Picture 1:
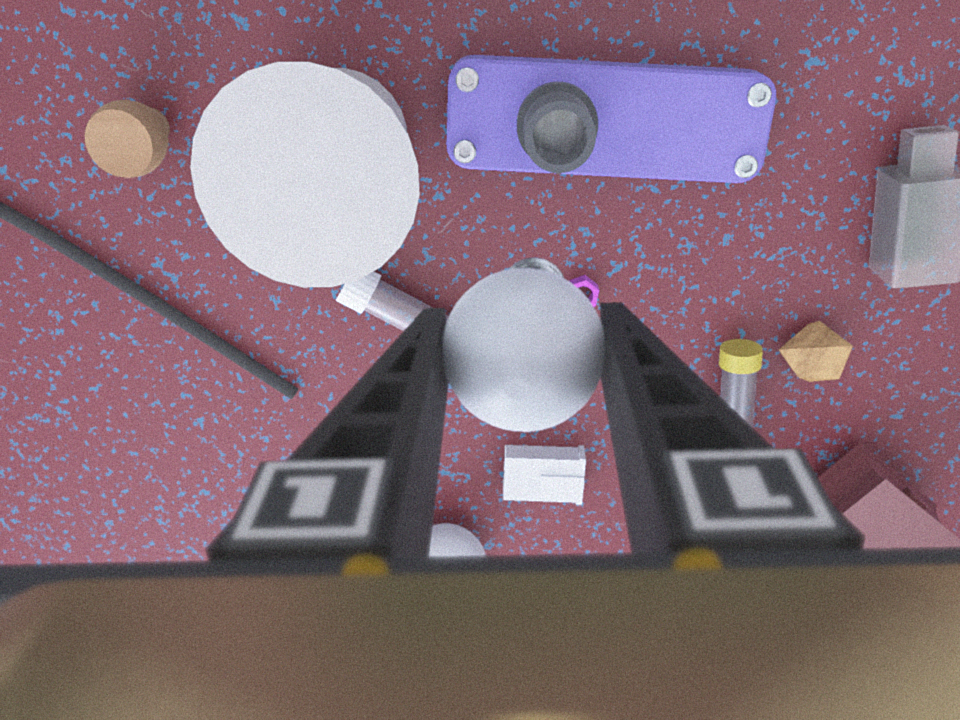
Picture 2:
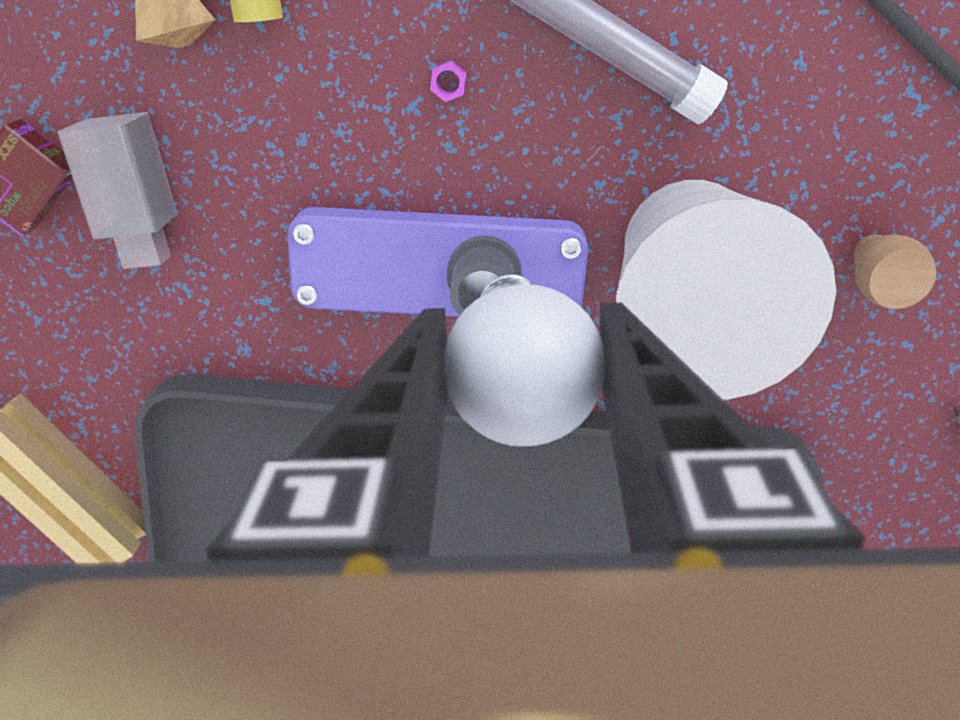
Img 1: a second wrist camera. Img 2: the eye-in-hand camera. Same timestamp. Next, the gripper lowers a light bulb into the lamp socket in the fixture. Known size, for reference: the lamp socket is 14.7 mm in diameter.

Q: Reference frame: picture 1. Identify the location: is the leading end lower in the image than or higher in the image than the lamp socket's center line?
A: lower
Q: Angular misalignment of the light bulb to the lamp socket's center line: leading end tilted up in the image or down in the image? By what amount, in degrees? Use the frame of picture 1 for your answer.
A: up, 1 degree
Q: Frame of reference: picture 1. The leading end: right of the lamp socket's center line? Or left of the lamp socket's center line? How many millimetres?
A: left, 7.7 mm
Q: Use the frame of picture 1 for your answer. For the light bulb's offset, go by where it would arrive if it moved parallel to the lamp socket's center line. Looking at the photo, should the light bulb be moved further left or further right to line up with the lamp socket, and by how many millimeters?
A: Further right, 7.7 mm
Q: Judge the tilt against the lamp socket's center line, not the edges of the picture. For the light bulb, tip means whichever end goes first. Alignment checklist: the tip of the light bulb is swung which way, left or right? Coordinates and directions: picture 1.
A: right
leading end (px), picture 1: (534, 285)
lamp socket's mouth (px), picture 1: (560, 137)
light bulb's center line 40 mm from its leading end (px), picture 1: (520, 370)
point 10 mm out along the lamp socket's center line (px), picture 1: (562, 146)
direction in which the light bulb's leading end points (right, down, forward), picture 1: [0.12, -0.46, 0.88]
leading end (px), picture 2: (509, 302)
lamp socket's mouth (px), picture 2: (482, 294)
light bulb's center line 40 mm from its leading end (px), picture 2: (528, 384)
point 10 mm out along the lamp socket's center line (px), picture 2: (481, 308)
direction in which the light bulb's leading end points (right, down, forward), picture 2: [-0.06, -0.43, 0.90]
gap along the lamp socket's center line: 54.9 mm
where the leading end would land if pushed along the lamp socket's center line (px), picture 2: (509, 226)
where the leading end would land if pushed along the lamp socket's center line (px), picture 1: (529, 212)
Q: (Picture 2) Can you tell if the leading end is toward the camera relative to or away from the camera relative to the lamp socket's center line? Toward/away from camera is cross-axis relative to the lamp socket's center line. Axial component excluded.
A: toward
